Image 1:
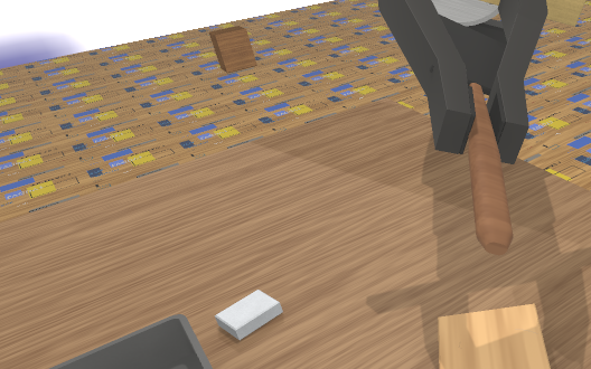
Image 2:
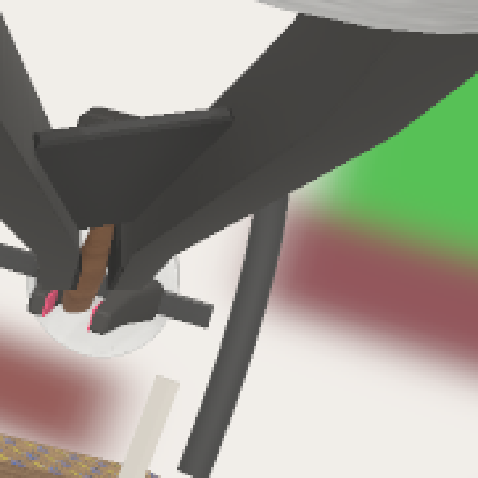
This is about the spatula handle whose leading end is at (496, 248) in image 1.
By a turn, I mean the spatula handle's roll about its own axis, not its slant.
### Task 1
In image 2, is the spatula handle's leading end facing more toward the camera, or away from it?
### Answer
Away
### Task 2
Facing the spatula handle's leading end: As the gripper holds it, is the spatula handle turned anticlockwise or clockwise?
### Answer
Clockwise
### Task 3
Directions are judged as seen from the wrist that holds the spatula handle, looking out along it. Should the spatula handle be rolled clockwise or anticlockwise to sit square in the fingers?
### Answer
Clockwise
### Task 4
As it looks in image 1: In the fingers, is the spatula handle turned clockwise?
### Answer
Yes
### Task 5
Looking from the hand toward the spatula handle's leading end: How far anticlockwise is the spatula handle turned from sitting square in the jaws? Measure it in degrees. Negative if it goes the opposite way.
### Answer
10
